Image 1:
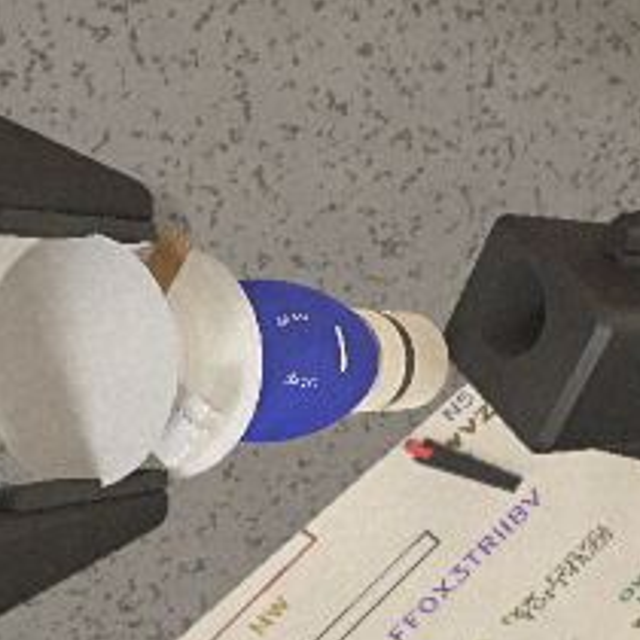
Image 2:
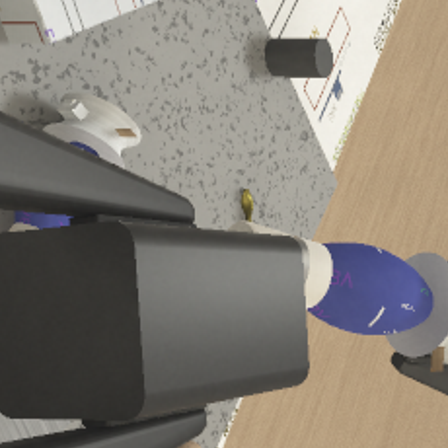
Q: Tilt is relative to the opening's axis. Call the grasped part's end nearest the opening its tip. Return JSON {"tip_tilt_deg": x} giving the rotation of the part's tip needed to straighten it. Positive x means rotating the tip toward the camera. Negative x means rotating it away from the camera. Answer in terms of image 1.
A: {"tip_tilt_deg": 21}
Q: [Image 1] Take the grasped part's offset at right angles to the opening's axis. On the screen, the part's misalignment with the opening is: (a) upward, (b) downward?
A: (b) downward
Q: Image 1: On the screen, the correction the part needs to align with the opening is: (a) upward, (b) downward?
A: (a) upward
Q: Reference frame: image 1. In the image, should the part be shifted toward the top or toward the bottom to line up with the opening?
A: Toward the top
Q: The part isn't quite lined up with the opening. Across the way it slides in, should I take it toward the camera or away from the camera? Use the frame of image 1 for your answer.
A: toward
